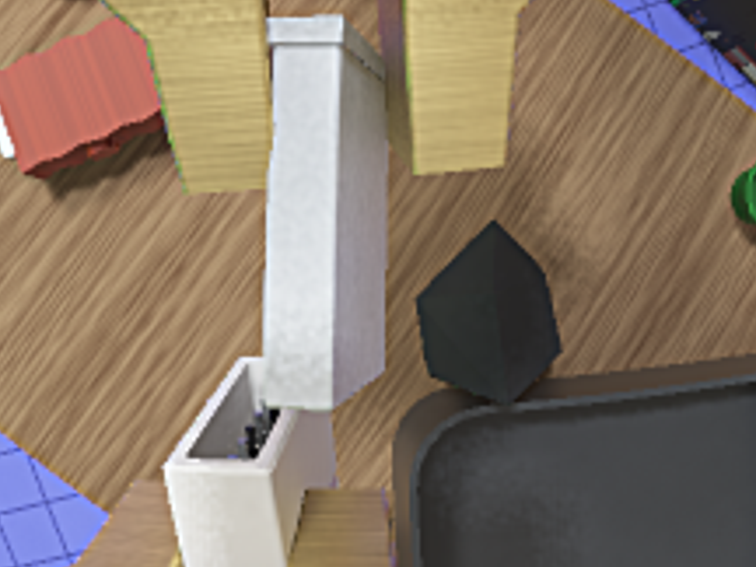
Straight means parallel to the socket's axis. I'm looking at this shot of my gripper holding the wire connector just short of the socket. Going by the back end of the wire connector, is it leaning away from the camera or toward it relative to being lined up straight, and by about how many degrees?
Away from the camera, 14°
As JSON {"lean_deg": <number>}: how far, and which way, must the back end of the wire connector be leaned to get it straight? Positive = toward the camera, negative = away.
{"lean_deg": 14}
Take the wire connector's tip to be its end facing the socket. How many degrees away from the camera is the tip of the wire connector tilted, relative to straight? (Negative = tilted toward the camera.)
-14°
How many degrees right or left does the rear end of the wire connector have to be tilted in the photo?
8° left.
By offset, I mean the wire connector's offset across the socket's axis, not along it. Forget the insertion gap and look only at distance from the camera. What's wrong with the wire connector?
Too close to the camera.
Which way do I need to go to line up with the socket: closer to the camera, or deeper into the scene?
Deeper into the scene.
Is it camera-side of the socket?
Yes.
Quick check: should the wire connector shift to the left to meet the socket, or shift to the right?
It should shift to the left.
